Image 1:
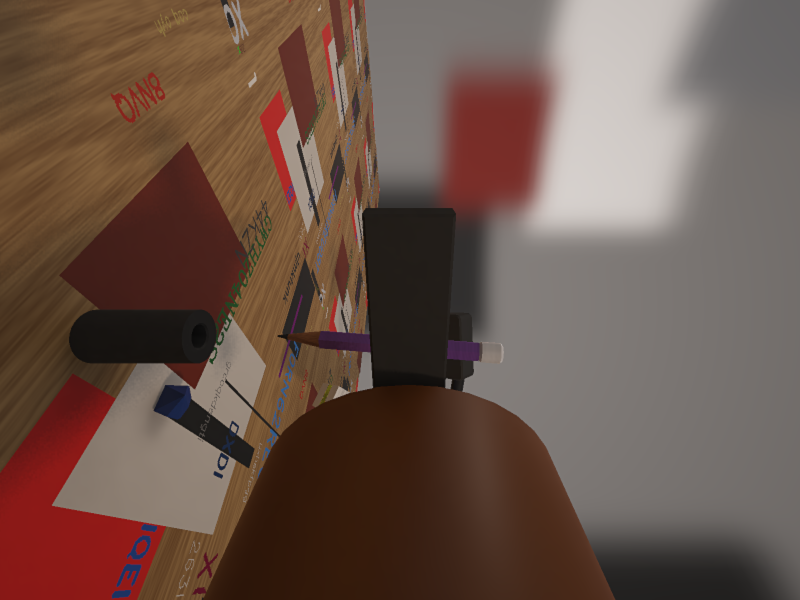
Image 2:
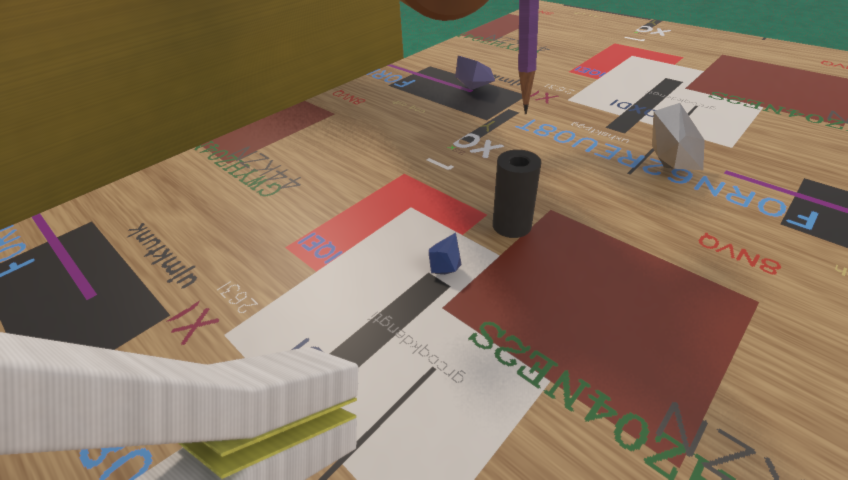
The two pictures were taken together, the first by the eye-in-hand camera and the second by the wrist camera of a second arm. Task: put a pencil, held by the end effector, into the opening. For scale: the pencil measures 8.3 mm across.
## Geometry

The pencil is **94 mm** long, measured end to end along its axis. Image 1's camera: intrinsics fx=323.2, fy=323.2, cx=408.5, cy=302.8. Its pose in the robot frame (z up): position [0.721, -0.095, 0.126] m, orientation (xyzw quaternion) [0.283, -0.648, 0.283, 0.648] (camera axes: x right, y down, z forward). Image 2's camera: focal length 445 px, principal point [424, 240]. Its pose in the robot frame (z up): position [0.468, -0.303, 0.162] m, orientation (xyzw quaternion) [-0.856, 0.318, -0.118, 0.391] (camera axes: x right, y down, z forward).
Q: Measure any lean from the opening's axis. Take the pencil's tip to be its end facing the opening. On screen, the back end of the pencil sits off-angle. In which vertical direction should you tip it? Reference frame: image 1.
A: Up

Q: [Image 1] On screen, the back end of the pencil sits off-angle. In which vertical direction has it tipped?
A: Down

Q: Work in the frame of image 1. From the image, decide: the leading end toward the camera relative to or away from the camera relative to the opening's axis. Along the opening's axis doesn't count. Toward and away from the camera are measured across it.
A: away

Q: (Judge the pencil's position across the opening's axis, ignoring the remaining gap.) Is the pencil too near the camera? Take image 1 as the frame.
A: No

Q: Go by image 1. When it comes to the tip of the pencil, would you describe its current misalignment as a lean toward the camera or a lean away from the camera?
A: Away

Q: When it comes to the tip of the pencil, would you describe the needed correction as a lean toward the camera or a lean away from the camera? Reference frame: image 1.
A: Toward
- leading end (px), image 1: [278, 335]
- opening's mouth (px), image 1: [200, 336]
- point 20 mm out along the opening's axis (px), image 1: [249, 336]
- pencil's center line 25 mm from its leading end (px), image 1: [334, 340]
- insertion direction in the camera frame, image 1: [-1.00, 0.00, 0.00]
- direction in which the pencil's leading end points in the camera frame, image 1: [-0.99, -0.07, 0.09]
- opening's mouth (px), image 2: [519, 160]
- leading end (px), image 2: [525, 114]
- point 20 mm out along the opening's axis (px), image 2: [523, 123]
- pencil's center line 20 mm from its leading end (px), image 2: [527, 67]
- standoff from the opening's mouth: 28 mm
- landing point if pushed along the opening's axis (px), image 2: [519, 168]
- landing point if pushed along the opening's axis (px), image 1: [211, 335]
